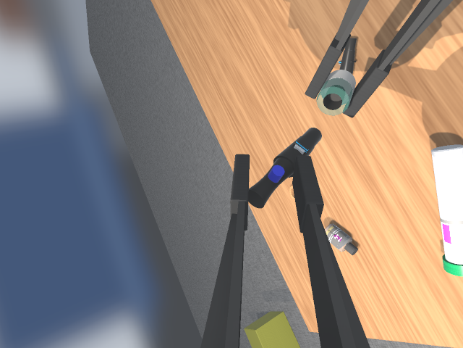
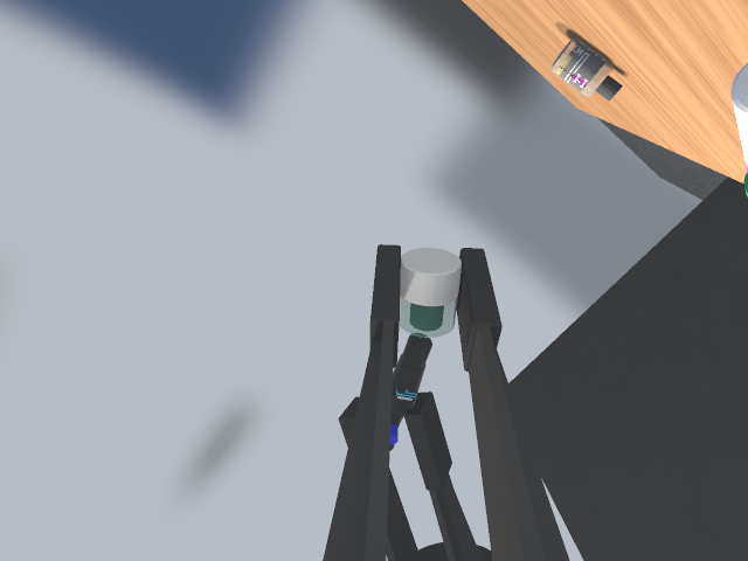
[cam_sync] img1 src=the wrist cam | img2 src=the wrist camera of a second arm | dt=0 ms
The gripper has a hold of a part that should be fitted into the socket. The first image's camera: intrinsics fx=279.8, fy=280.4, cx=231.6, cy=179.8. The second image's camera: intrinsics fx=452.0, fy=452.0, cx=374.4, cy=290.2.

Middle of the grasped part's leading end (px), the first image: (314, 134)
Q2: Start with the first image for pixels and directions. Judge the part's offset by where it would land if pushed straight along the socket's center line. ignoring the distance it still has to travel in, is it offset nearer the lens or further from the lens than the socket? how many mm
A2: further from the lens, 13.8 mm
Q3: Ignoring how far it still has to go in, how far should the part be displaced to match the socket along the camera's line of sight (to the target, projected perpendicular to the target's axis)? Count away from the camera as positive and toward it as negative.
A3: -13.8 mm
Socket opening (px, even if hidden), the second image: (425, 321)
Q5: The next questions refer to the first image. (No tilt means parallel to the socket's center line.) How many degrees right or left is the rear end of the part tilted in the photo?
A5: 13° left.
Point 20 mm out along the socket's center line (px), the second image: (422, 366)
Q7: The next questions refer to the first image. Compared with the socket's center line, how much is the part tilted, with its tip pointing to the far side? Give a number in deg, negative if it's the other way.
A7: -2
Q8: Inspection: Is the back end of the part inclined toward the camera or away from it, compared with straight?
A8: The back end is inclined 2° away from the camera.
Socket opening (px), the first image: (332, 101)
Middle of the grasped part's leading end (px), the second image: (420, 340)
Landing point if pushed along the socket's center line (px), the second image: (423, 301)
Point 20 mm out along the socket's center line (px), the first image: (325, 119)
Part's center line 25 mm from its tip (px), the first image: (294, 156)
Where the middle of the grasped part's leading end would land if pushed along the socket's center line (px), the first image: (321, 118)
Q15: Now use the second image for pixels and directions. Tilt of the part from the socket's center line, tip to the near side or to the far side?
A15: Near side
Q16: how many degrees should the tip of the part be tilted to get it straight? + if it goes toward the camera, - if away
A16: -3°
